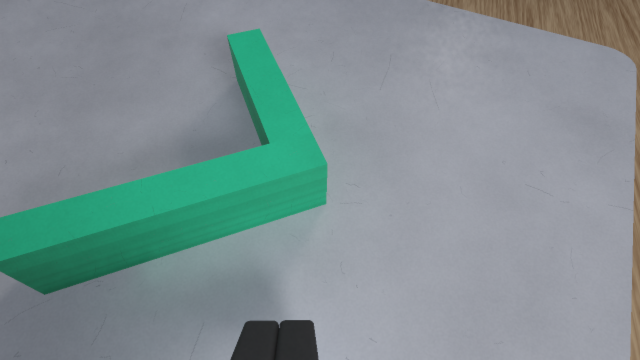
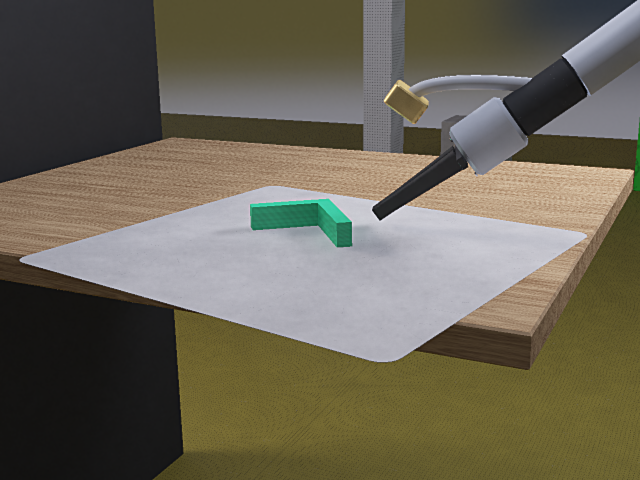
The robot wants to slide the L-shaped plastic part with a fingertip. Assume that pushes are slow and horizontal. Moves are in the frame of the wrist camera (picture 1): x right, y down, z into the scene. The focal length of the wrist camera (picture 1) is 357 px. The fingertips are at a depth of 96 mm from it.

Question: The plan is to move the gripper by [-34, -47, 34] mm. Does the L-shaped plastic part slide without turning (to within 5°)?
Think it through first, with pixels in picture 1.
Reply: The push goes from [280, 342] to [196, 171].
In picture 1, it goes mostly up.
The center of mass is at [223, 158].
The push's line passes left of the center of mass.
Pushing up, left of the center of mass, turns it clockwise.
Answer: No
